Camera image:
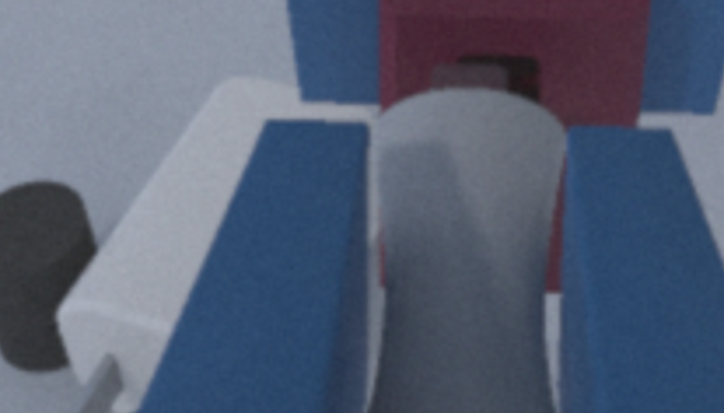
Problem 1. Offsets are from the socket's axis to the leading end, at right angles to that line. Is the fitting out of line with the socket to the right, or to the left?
left
